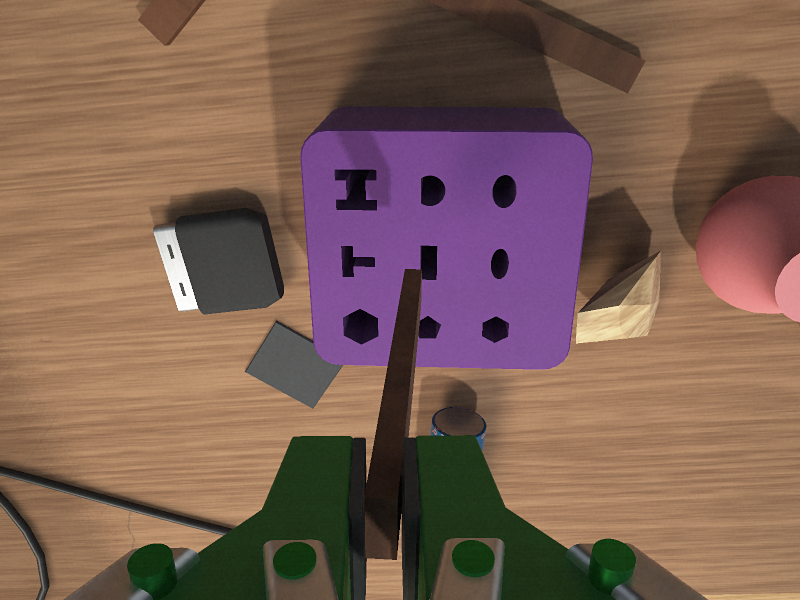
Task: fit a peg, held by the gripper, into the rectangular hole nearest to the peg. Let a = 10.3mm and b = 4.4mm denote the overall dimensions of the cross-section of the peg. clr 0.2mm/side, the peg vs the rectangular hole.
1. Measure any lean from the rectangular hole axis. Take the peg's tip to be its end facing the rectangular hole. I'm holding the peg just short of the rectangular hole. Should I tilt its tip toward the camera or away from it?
Toward the camera.

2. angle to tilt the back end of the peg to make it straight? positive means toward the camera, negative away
-3°

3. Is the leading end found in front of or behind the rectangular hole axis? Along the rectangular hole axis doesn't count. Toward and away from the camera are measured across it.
In front

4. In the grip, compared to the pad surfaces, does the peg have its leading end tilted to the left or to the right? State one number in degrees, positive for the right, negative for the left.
5

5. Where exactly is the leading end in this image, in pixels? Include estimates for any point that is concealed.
(413, 287)

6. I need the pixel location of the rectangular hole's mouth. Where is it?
(428, 262)

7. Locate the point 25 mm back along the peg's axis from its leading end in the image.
(407, 328)

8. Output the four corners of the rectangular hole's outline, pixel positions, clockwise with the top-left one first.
(420, 245), (437, 245), (436, 279), (420, 279)

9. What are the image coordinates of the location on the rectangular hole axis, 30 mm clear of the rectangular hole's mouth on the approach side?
(426, 306)

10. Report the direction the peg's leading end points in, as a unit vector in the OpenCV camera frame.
[0.06, -0.39, 0.92]

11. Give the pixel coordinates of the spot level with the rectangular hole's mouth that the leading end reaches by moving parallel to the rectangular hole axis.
(416, 254)

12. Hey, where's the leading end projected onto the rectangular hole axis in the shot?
(427, 297)

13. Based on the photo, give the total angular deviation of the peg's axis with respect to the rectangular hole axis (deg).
3 deg
